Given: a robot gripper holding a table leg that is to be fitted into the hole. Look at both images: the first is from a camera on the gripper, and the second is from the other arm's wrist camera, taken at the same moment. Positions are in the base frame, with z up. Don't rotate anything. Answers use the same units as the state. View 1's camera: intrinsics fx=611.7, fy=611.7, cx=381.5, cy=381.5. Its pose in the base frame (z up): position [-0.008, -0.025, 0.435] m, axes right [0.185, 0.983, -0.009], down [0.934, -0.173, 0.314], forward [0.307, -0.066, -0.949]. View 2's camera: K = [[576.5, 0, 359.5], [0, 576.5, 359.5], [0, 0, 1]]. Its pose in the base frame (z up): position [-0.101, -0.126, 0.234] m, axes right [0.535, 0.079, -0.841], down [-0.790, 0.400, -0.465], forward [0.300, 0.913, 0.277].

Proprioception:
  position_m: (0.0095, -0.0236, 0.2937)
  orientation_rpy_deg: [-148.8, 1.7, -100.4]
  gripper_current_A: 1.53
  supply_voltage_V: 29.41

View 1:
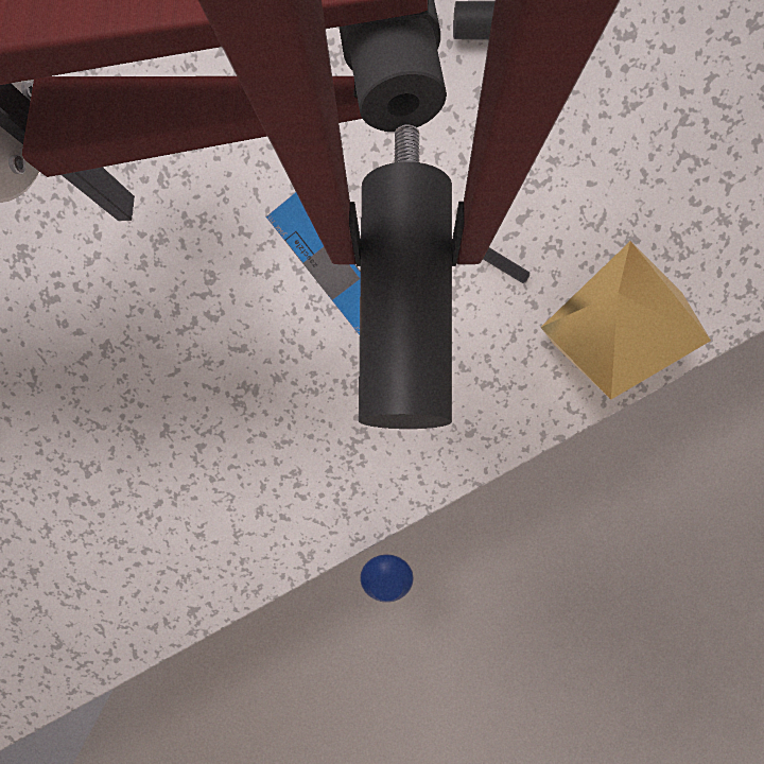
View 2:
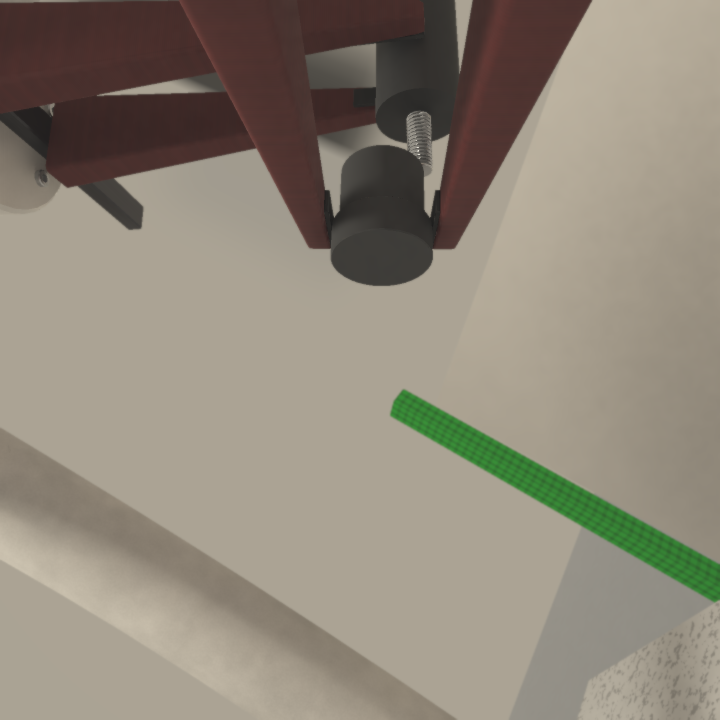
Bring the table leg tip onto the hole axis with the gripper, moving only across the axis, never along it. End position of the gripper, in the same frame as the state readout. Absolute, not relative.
(0.0049, -0.0238, 0.3013)
